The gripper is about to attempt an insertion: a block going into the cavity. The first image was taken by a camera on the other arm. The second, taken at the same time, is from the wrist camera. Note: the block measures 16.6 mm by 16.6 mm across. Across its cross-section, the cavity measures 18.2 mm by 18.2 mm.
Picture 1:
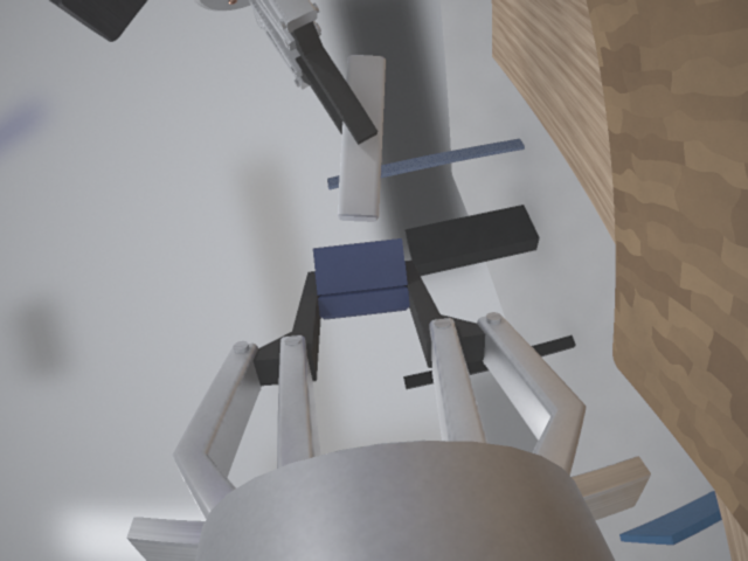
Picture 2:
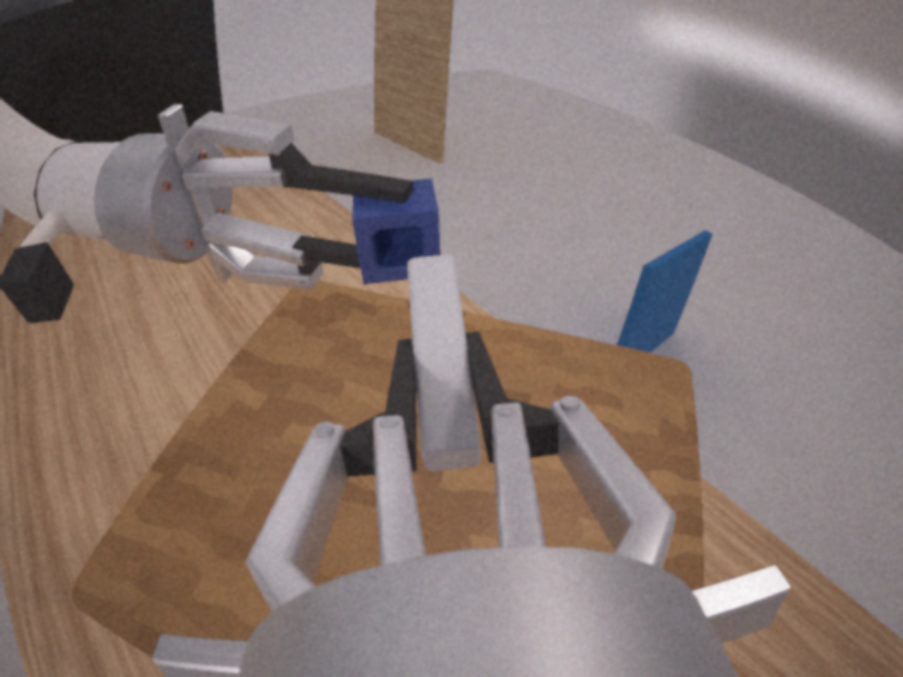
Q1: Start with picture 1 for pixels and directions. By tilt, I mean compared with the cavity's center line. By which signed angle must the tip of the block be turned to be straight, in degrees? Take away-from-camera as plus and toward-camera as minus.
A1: -2°
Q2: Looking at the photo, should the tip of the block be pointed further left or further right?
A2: It should be pointed further right.
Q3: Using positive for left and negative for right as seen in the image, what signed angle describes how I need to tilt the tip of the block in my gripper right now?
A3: -9°
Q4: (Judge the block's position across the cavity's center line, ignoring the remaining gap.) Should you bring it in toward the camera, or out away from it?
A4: In toward the camera
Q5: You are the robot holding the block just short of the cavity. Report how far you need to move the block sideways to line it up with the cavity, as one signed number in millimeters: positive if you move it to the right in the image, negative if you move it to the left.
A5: -1.3 mm
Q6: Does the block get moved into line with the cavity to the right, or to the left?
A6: left
